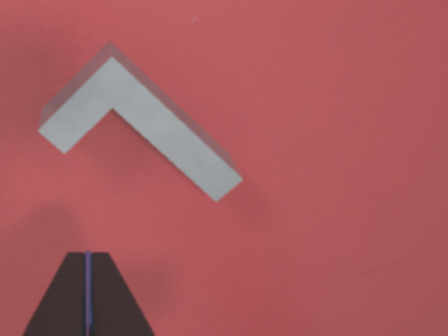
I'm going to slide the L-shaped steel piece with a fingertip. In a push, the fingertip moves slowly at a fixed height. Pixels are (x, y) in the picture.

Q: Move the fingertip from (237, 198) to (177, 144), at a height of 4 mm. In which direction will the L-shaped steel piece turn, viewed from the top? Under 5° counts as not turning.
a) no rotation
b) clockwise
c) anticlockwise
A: a
